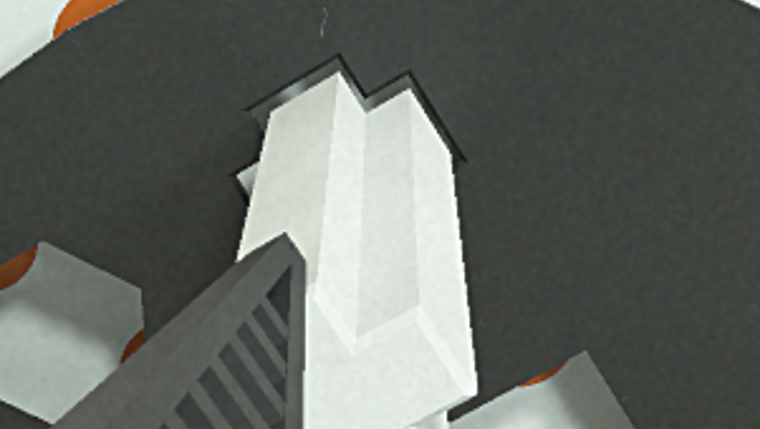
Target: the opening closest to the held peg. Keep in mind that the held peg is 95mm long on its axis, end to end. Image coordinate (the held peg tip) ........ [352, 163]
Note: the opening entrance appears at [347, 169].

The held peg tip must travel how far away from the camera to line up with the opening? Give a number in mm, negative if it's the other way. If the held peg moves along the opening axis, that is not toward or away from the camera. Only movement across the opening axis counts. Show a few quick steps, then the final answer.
Tip at [352, 163], opening at [347, 169]
Gap along the axis ≈ 1.1 mm
Pushed straight in, it lands at [352, 161]
Its miss has a component of 8.4 px closer to the camera
Scale that way ≈ 5.36 px/mm
Offset = 8.4 / 5.36 = 1.6 mm
Final answer: +1.6
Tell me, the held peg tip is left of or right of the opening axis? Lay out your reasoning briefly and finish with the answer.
Tip at [352, 163], opening at [347, 169]
Gap along the axis ≈ 1.1 mm
Pushed straight in, it lands at [352, 161]
Its miss has a component of 5.1 px right
Scale that way ≈ 5.66 px/mm
Offset = 5.1 / 5.66 = 0.9 mm
Final answer: Right
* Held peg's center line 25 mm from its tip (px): [349, 213]
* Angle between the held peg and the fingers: 0°
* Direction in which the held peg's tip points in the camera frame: [0.02, -0.34, 0.94]
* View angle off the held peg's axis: 19°
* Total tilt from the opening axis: 0°
